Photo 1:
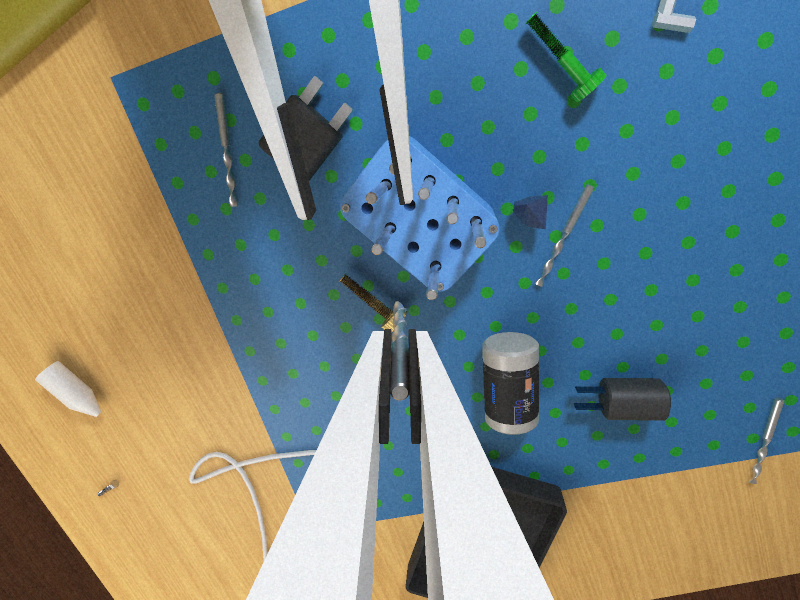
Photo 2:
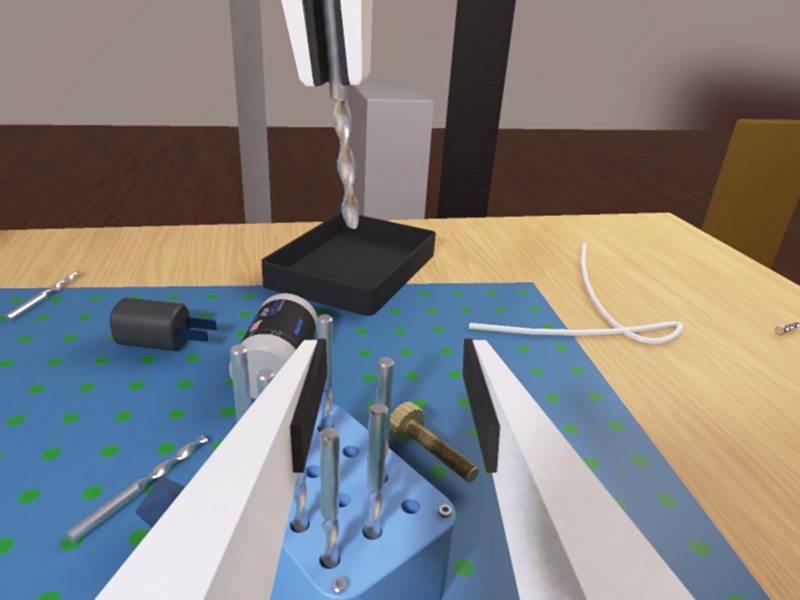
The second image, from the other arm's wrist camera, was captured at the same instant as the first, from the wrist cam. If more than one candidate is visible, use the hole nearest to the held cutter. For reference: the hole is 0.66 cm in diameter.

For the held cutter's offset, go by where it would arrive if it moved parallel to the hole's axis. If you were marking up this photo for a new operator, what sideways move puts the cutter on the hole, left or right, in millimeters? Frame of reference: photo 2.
Right, 1 mm
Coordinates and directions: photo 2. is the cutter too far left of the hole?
yes
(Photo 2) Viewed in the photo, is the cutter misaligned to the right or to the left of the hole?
Left
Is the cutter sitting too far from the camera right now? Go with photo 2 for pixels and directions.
Yes
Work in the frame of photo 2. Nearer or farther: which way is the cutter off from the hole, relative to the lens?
Farther
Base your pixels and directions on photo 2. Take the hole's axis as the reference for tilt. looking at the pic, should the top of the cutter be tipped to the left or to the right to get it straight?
right
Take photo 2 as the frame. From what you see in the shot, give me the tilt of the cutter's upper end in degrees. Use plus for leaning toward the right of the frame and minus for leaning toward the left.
-6°
